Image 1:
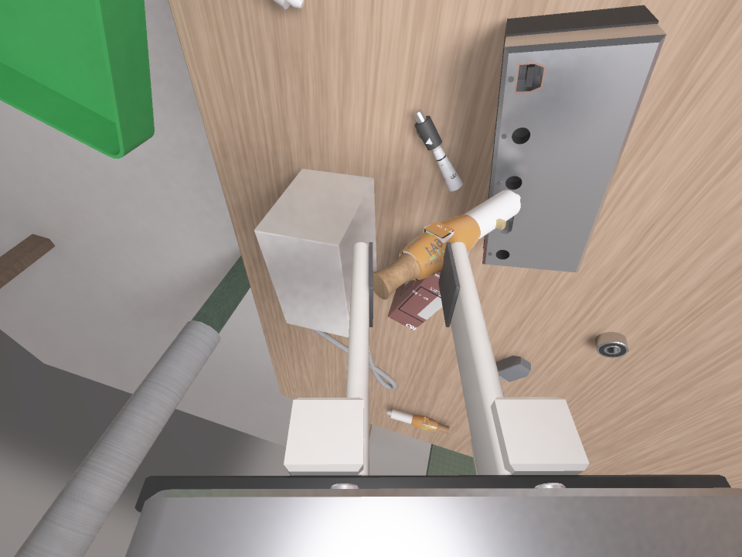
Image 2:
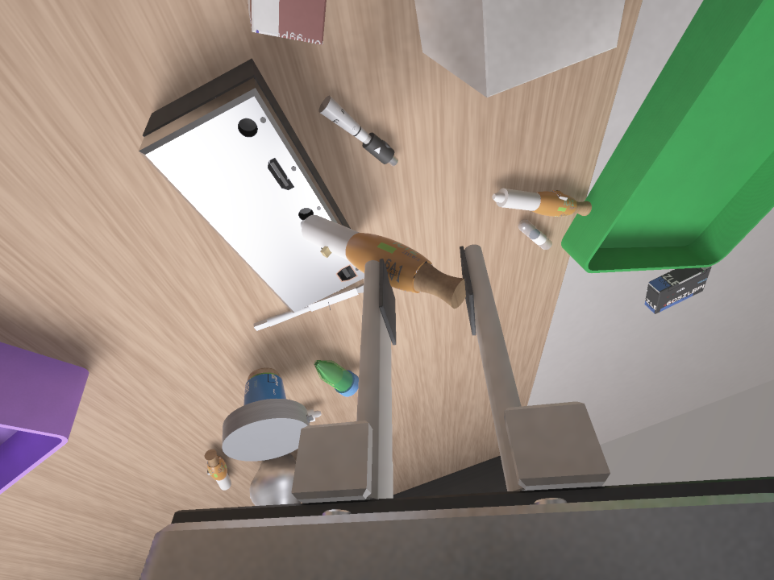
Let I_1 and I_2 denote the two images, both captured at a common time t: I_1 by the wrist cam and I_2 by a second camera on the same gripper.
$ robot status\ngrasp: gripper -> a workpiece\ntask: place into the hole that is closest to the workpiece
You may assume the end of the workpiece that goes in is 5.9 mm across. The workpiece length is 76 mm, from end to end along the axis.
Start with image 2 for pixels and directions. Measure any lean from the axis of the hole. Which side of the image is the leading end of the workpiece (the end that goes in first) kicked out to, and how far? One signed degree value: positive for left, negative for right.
33°

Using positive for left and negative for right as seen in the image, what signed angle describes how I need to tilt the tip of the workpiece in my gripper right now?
-33°

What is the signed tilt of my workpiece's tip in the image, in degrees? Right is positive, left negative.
-33°

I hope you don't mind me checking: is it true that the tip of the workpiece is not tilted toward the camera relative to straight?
Yes

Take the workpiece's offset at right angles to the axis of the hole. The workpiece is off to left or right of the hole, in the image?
Left

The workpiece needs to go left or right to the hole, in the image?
Right

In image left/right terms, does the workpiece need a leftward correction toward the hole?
No

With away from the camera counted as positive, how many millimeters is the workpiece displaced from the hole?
-1 mm

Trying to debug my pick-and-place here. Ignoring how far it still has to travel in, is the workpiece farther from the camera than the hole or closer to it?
Closer
